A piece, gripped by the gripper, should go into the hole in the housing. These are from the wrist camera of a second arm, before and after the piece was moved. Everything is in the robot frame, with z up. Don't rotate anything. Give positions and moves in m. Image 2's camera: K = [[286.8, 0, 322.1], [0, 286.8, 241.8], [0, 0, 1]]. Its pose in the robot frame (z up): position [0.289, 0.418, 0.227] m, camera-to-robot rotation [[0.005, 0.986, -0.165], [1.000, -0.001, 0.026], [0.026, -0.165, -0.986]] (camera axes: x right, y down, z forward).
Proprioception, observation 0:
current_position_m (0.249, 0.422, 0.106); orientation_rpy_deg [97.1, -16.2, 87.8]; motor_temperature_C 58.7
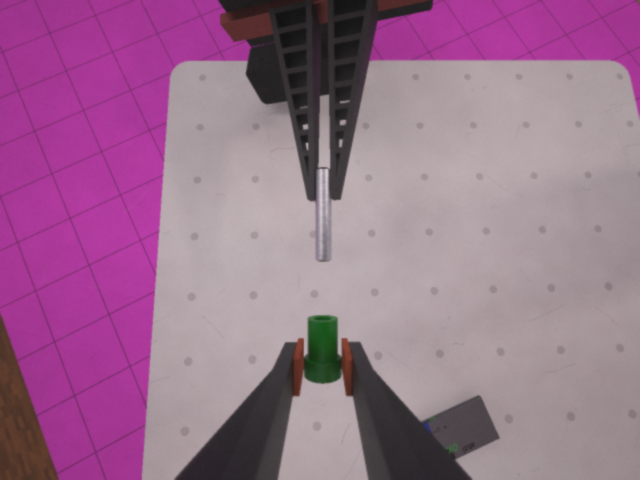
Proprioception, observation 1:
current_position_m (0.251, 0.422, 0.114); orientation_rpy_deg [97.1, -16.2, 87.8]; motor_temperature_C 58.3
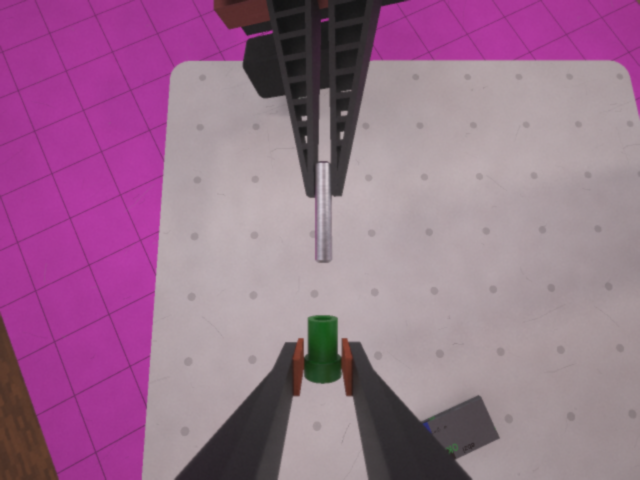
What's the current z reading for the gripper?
0.114
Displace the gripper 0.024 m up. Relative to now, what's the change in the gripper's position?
(0.000, 0.000, 0.024)
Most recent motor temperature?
58.3 C
